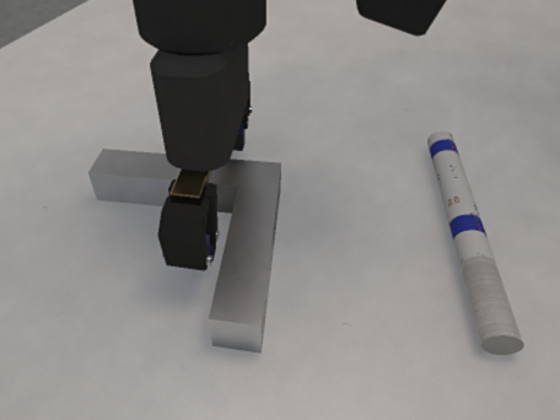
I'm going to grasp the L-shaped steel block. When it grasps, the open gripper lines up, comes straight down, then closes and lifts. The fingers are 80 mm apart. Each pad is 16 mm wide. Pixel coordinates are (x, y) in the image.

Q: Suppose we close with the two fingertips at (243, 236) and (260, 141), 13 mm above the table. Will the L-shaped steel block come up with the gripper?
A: No.
